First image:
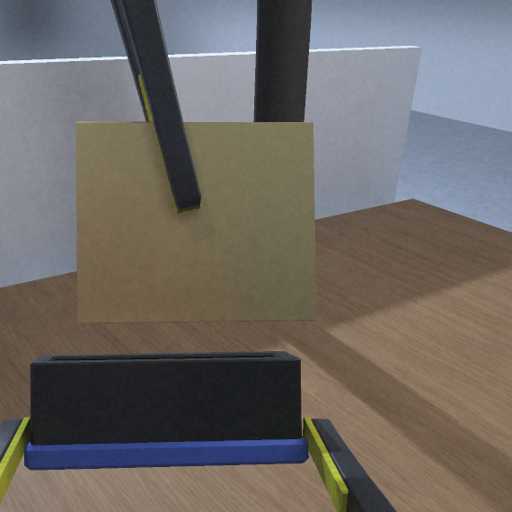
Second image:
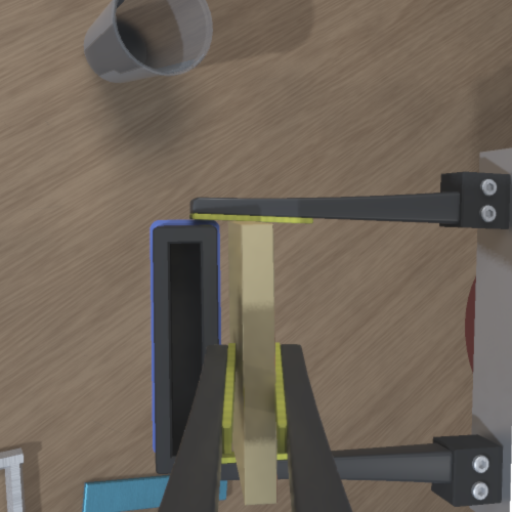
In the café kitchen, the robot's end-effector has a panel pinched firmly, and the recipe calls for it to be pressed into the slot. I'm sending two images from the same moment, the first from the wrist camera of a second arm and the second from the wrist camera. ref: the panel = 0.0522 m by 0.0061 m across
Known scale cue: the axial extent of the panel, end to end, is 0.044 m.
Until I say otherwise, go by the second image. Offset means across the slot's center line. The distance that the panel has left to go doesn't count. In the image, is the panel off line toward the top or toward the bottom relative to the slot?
Toward the top
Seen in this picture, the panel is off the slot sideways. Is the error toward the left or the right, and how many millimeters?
Toward the right, 13.4 mm
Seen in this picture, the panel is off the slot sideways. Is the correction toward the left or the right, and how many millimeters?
Toward the left, 13.4 mm
